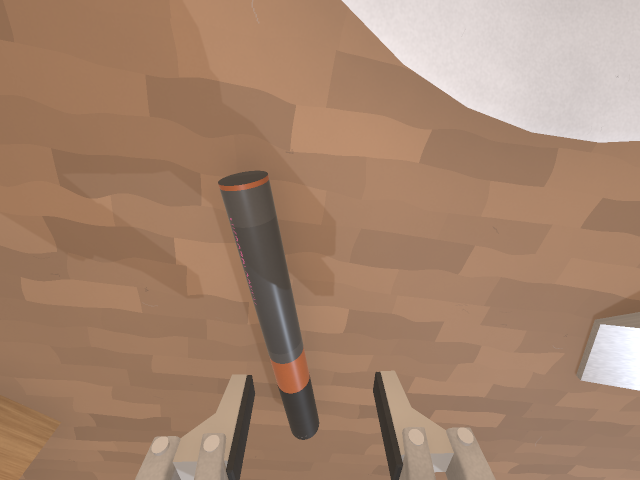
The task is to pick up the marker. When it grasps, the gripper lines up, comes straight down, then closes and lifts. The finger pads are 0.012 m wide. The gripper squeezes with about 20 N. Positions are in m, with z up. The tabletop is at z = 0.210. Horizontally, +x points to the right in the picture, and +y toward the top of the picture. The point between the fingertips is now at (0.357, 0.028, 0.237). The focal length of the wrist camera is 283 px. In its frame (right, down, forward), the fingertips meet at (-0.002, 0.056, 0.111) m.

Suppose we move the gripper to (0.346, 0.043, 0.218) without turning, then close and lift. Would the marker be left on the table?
No
